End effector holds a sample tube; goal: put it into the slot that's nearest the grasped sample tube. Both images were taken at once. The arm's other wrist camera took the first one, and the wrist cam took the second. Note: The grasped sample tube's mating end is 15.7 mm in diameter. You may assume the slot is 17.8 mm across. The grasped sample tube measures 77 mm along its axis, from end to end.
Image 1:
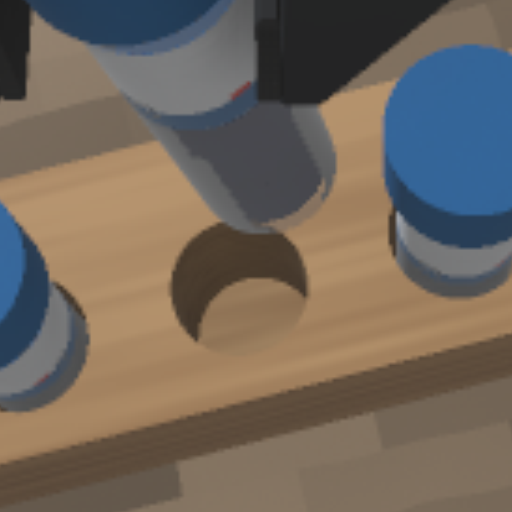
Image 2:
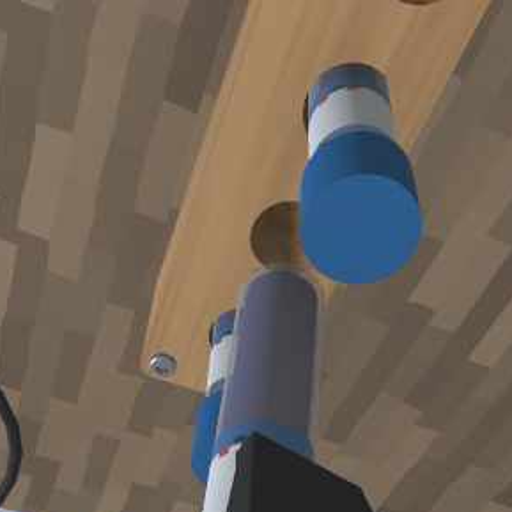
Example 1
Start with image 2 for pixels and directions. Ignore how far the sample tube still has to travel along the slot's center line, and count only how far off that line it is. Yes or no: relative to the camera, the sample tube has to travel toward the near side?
No
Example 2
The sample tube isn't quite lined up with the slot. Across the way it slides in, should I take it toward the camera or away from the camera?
away
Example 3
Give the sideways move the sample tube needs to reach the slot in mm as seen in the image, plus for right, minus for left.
+1.5 mm
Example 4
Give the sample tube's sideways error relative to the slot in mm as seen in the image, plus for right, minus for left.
-1.5 mm
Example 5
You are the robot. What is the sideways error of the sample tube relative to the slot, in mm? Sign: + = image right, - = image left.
-1.5 mm
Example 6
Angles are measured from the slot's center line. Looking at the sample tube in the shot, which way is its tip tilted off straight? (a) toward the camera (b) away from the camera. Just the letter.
a
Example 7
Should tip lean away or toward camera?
away
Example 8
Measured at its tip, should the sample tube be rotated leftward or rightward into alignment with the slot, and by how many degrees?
Leftward, 4°
